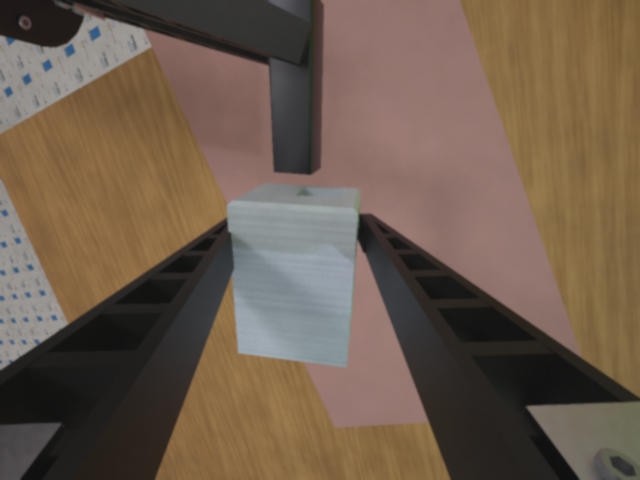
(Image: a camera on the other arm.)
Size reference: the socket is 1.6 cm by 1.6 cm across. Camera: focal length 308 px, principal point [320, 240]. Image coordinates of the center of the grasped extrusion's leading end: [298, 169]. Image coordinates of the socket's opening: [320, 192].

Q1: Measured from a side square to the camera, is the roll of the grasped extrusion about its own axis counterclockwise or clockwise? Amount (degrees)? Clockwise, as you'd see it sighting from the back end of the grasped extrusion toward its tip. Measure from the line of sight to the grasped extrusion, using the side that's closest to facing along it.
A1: Clockwise, 19°
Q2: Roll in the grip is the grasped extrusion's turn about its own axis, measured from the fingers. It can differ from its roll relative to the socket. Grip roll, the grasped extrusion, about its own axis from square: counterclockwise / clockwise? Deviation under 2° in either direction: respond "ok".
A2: Clockwise
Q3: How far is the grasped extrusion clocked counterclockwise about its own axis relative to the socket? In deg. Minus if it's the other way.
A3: -6
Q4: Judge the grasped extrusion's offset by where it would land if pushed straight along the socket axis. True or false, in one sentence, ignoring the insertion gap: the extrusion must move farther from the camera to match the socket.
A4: False, it must not move farther from the camera.
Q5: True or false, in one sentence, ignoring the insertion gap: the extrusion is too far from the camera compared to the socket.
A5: True, it is too far from the camera.
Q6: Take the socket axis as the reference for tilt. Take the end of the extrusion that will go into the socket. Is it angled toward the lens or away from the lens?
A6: Away from the lens
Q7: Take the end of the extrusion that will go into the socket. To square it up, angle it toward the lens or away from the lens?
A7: Toward the lens
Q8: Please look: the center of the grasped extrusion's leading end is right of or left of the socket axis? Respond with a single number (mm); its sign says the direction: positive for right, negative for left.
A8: -8.8
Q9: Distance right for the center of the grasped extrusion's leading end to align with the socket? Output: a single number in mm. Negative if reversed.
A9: 8.8
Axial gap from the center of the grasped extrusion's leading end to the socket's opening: 7.4 mm
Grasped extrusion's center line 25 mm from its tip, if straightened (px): [298, 99]
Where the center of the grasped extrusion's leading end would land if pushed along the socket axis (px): [298, 188]
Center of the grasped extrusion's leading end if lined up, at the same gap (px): [321, 172]
